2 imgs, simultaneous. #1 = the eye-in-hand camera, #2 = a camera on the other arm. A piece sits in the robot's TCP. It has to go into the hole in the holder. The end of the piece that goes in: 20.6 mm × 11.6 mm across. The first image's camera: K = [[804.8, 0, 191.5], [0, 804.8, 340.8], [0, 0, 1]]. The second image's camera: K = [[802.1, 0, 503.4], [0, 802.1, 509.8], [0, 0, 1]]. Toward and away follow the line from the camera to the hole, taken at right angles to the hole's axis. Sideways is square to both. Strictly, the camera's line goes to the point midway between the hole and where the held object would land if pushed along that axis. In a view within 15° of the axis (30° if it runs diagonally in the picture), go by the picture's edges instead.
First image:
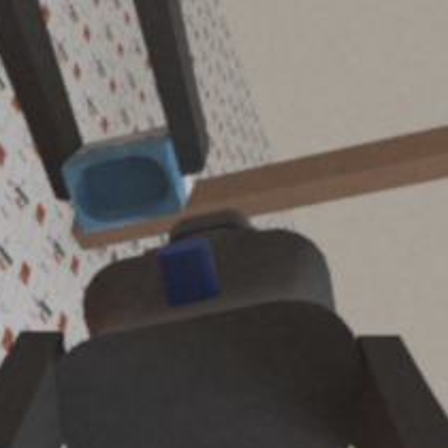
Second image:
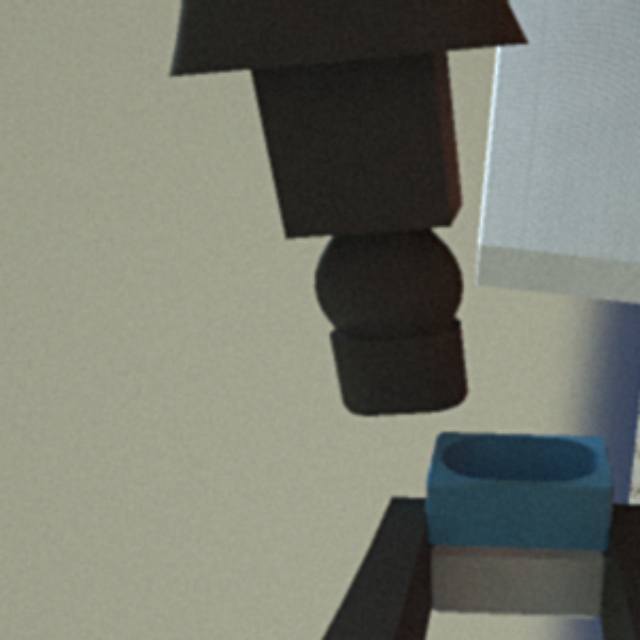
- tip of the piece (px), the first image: (210, 235)
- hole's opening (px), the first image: (121, 189)
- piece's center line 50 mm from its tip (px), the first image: (209, 319)
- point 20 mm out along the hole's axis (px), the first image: (103, 214)
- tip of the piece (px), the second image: (406, 401)
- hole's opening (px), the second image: (520, 457)
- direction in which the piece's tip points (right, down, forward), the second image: [0.08, 0.86, 0.50]
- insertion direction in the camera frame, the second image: [-0.02, 0.86, 0.50]
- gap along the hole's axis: 2.3 mm
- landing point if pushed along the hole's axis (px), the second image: (407, 414)
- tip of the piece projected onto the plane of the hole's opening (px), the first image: (211, 232)

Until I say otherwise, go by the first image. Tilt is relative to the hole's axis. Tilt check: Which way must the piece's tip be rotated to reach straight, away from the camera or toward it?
The tip must be rotated 3° toward the camera.

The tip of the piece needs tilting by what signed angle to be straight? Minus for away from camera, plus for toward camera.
+3°

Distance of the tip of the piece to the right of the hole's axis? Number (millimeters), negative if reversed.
23.9

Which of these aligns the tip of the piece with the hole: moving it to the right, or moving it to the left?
left

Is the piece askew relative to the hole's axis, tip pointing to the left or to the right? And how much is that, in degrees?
left, 4°

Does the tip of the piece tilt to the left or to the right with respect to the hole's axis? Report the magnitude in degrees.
left, 4°

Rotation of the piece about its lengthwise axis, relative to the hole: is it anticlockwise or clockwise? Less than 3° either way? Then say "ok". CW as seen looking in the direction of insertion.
ok

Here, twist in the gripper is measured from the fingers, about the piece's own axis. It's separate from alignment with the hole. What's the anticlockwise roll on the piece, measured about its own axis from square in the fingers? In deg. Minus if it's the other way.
13
